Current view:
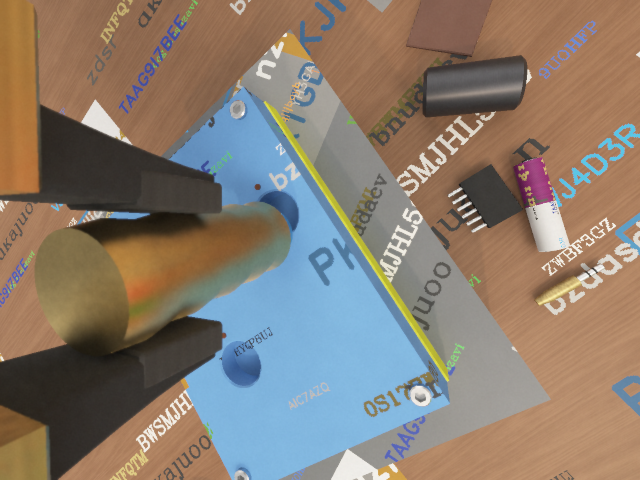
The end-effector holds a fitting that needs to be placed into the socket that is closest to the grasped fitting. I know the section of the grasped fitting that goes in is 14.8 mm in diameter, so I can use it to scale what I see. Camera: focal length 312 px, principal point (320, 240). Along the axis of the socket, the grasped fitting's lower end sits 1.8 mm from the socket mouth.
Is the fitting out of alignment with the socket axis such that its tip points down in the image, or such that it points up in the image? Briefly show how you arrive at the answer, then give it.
Tip at (271, 232)
50 mm back along its center line: (128, 278)
If it were straight, that would be at (127, 238)
The difference has a component of 40.7 px down in the image
At about 6.11 px/mm, that's 40.7 / 6.11 = 6.7 mm
Its rear end leans asin(6.7 / 50) = 8° that way, so its tip points up in the image
=> up
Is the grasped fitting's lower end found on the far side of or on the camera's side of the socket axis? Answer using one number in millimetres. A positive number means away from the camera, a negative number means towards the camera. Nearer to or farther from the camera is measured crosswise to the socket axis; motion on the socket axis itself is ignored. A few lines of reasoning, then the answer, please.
Tip at (271, 232), socket at (275, 215)
Gap along the axis ≈ 1.8 mm
Pushed straight in, it lands at (274, 232)
Its miss has a component of 0.7 px away from the camera
Scale that way ≈ 2.83 px/mm
Offset = 0.7 / 2.83 = 0.2 mm
=> +0.2
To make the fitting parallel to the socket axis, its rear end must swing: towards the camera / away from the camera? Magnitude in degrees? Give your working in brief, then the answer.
If it were straight, the fitting would be seen about 28° from end-on
It's seen about 29° from end-on
Its rear end leans 29 - 28 = 1° away from the camera, so its tip points towards the camera
=> 1° towards
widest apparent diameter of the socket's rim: 48 px
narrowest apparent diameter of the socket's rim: 43 px
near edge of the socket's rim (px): (297, 215)
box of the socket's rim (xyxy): [254, 190, 297, 239]
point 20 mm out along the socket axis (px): (239, 212)
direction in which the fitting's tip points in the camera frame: [0.33, -0.17, 0.93]
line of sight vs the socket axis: 27°
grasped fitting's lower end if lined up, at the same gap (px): (272, 214)
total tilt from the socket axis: 8°
